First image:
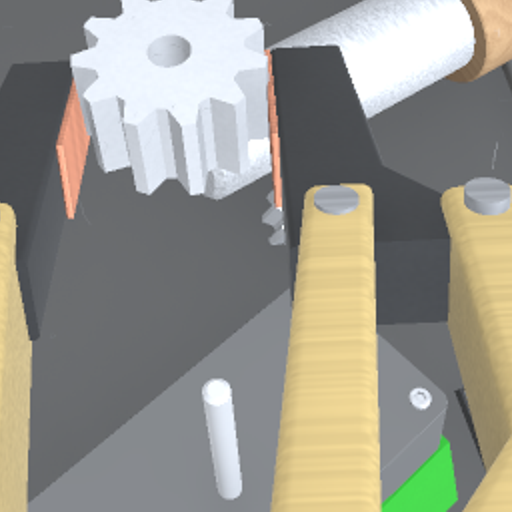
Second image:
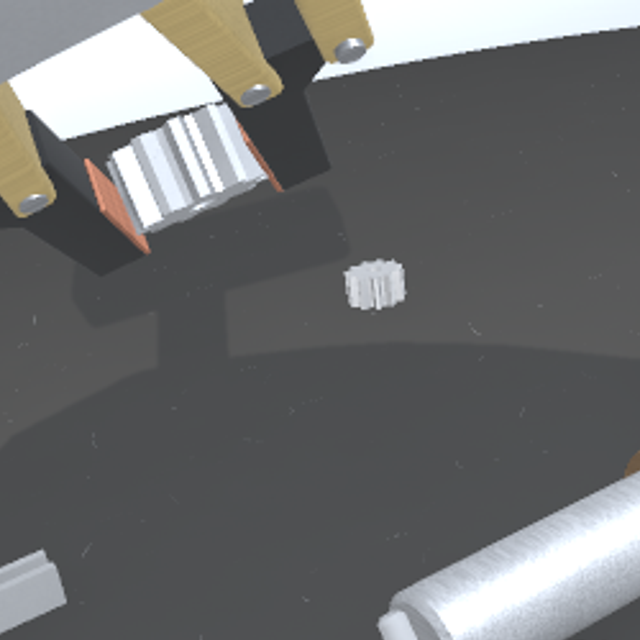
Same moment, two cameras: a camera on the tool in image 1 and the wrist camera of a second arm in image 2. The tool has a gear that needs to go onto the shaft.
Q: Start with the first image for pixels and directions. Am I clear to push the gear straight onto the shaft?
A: Yes. It's lined up and straight, so push it straight on.
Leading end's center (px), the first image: (178, 121)
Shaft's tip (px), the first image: (216, 389)
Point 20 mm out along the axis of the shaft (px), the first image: (209, 337)
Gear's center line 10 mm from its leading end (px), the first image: (172, 72)
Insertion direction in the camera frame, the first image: [0.08, 0.69, 0.72]
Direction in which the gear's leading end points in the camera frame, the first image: [0.08, 0.69, 0.72]
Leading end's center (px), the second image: (204, 204)
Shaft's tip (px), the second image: (389, 614)
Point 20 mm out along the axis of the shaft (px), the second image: (343, 515)
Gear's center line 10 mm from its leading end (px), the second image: (182, 153)
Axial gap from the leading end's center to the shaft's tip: 80.3 mm
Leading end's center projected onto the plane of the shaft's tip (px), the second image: (389, 614)
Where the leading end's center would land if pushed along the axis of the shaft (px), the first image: (216, 388)
